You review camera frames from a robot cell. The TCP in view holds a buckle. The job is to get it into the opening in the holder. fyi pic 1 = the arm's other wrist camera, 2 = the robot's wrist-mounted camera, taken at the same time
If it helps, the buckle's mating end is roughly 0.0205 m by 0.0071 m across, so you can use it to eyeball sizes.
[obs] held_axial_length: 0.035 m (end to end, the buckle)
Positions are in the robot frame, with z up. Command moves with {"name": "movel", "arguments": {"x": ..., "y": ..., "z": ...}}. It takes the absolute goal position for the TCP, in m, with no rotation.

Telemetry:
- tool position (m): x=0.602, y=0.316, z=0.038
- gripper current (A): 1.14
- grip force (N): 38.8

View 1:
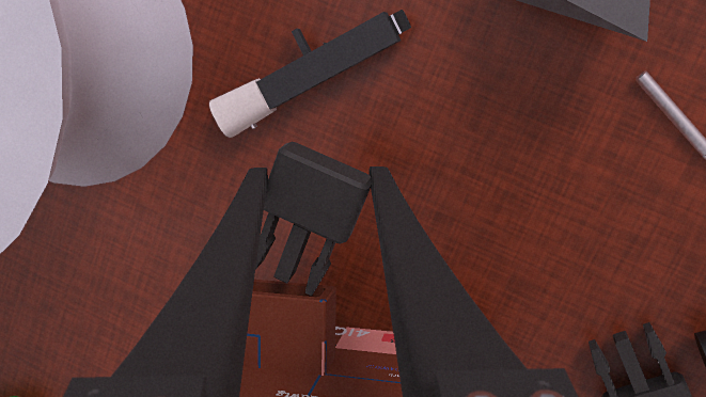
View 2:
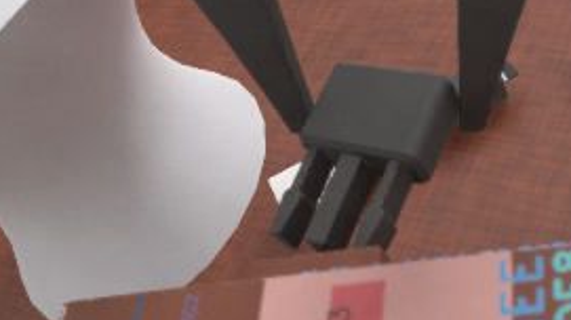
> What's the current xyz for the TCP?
x=0.602, y=0.316, z=0.038
